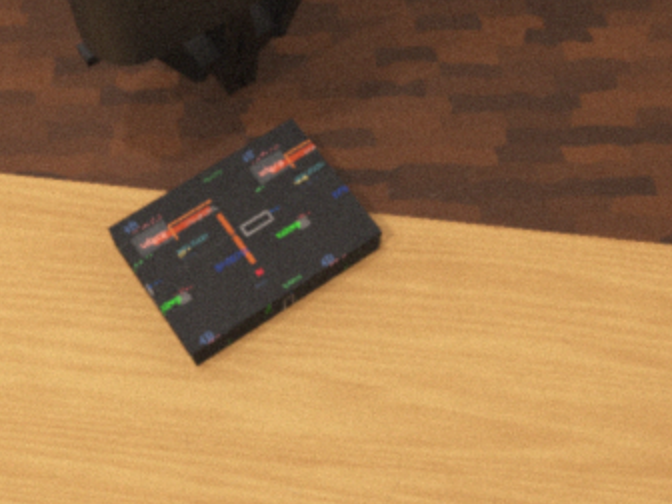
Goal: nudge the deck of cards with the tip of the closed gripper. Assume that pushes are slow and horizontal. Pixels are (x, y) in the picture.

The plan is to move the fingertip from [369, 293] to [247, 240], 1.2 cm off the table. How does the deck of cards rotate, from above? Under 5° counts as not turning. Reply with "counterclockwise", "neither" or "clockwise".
neither
